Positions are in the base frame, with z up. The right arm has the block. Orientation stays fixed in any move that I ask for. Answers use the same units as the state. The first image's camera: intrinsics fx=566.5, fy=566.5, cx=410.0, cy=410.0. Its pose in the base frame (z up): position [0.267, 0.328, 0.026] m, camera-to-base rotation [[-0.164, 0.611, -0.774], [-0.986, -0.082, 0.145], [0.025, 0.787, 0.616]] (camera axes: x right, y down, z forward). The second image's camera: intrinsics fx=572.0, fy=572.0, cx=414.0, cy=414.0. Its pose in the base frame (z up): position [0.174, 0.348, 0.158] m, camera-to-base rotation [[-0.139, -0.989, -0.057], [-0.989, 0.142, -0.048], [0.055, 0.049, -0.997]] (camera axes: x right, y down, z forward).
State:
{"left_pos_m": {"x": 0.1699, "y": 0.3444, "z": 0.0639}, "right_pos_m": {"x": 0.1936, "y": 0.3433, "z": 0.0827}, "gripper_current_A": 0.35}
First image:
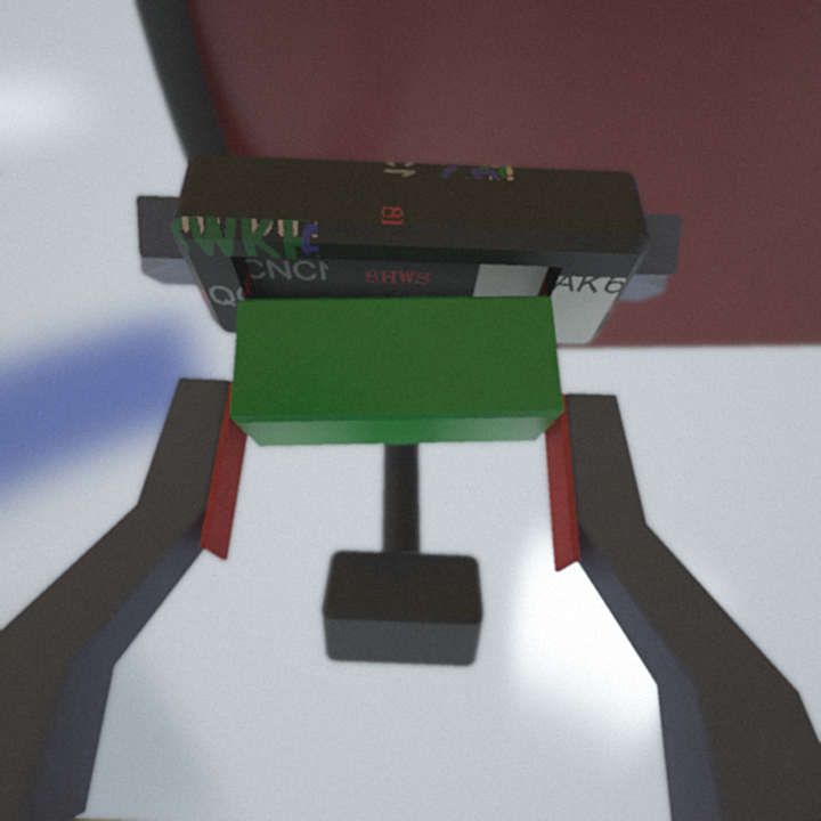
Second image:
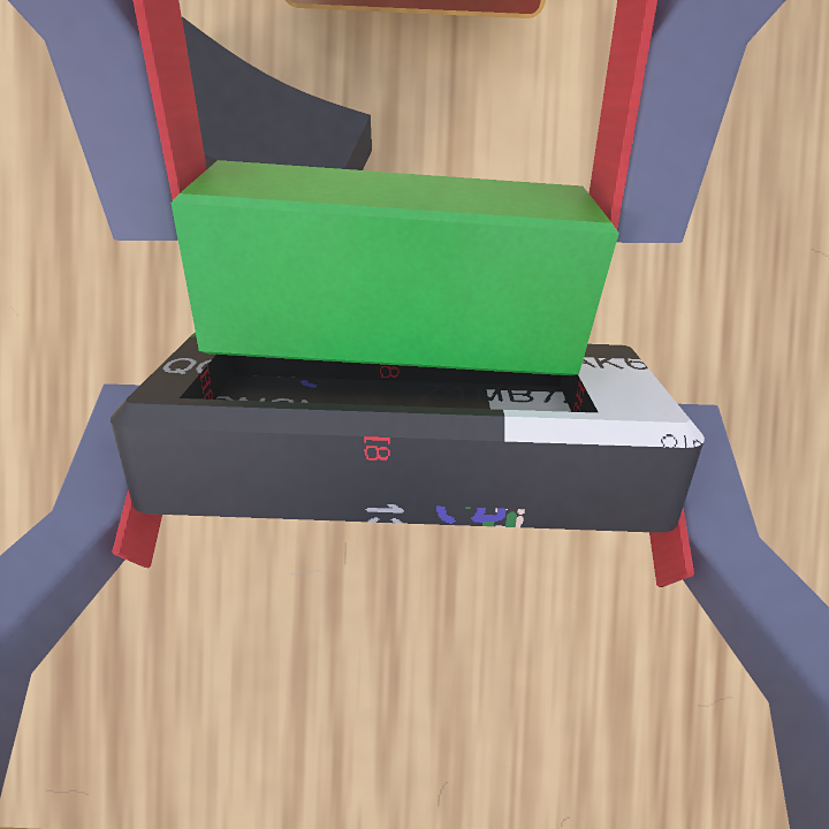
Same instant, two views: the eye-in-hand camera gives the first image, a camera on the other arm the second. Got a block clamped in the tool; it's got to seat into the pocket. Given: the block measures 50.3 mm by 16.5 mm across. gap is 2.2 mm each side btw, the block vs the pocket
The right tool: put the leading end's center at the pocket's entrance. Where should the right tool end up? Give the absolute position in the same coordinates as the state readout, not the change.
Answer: {"x": 0.1886, "y": 0.3440, "z": 0.0819}
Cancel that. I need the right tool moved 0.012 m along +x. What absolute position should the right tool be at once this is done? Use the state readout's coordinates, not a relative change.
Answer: {"x": 0.2056, "y": 0.3433, "z": 0.0827}
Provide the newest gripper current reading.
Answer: 0.35 A
